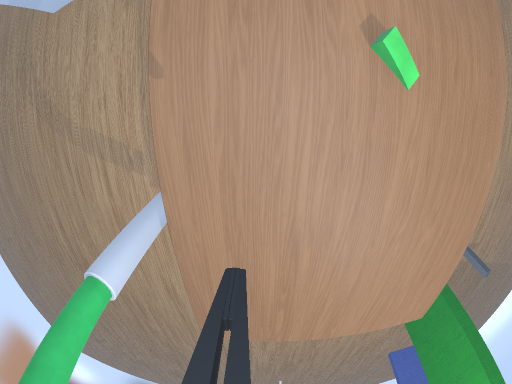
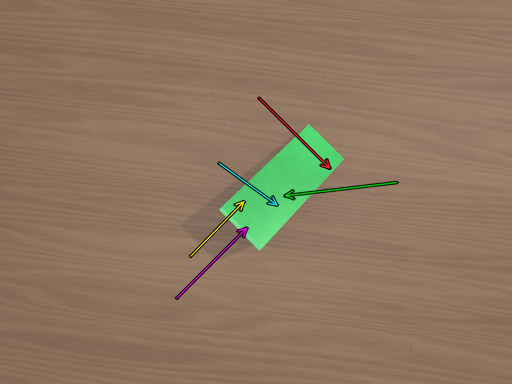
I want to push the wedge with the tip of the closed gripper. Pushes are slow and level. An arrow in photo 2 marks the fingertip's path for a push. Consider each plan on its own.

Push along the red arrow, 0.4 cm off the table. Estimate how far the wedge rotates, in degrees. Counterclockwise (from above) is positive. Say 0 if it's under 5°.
-36

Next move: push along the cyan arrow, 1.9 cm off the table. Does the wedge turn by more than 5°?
Yes

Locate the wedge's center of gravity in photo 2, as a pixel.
[273, 195]

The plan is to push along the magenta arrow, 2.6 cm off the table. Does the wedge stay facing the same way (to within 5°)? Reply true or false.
true
